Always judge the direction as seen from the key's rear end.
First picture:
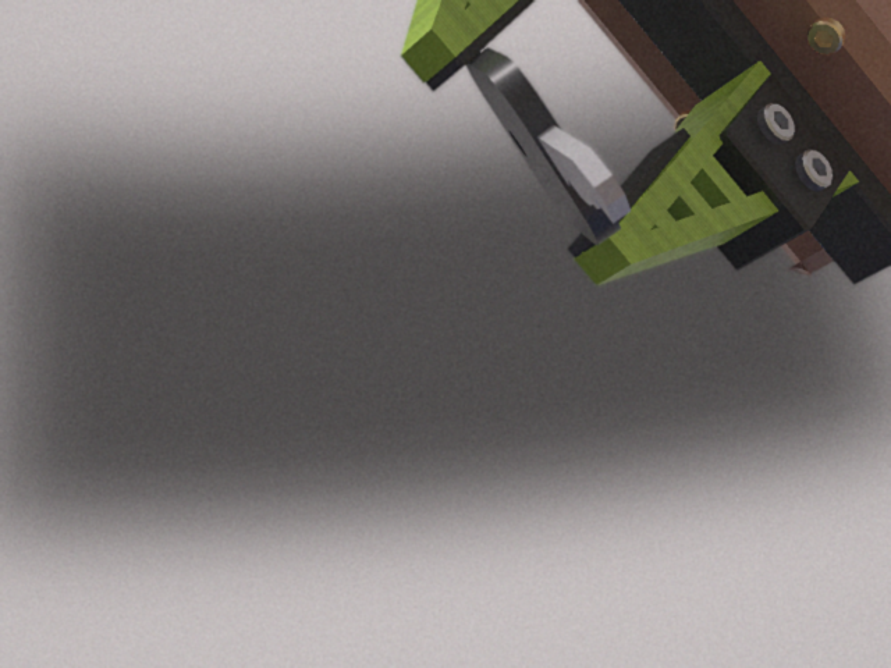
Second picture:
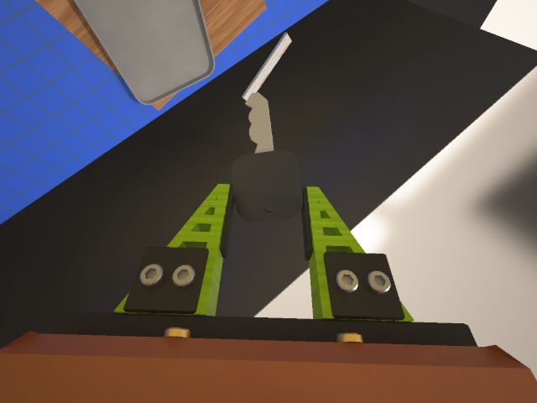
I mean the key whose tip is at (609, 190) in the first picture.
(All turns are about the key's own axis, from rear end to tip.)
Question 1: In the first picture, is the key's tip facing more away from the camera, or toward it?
Toward
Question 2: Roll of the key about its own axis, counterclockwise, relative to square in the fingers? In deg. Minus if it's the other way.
6.6
